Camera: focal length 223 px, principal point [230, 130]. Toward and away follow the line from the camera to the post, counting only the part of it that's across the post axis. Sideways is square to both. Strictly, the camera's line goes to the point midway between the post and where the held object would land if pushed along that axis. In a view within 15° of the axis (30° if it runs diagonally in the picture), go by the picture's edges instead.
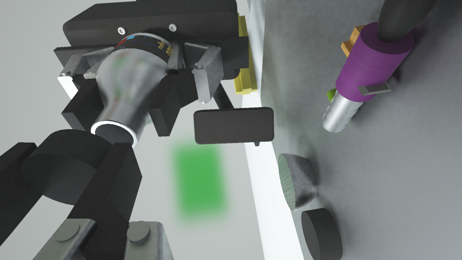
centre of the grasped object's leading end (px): [86, 157]
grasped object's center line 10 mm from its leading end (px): [71, 178]
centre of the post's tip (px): [114, 137]
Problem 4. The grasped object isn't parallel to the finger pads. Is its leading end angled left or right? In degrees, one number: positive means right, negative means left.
0.0
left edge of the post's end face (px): [92, 127]
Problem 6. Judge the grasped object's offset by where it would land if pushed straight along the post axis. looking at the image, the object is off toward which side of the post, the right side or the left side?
the left side
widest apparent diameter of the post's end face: 47 px
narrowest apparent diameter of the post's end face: 27 px
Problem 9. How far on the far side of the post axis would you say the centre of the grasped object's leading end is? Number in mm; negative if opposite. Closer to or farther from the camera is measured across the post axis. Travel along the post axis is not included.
-7.4
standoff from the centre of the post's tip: 19.4 mm
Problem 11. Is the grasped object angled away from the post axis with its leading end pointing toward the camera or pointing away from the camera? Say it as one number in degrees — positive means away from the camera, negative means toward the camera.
3.5
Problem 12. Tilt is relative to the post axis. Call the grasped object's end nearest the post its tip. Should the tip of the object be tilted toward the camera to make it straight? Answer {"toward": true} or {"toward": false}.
{"toward": true}
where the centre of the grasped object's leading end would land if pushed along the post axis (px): [107, 122]
